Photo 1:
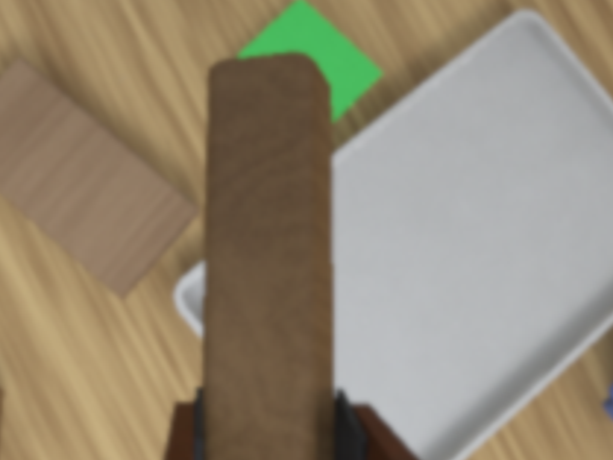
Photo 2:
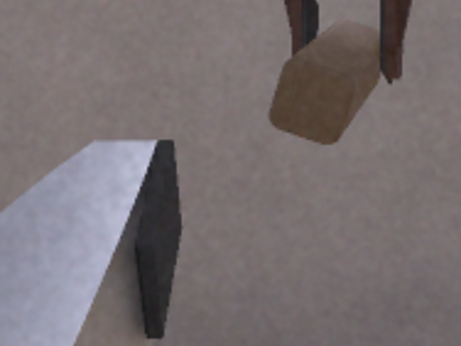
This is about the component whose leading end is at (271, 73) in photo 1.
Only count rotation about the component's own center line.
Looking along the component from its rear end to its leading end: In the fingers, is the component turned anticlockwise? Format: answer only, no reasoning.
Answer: Yes
